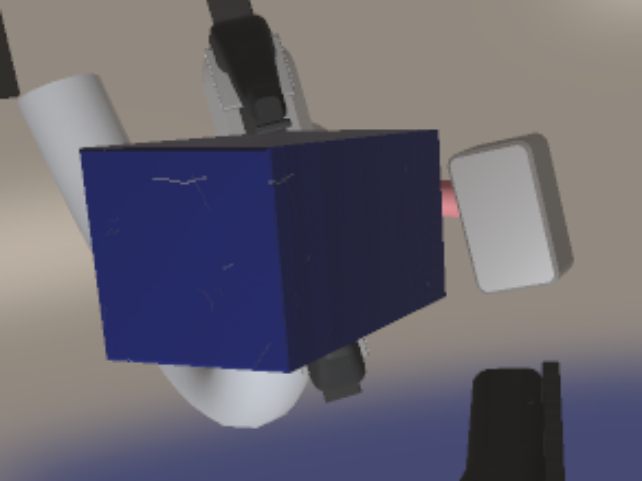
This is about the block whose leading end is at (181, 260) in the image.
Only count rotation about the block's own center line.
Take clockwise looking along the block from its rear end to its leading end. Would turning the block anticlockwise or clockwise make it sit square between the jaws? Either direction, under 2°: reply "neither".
clockwise
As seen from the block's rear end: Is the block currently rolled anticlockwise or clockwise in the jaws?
anticlockwise
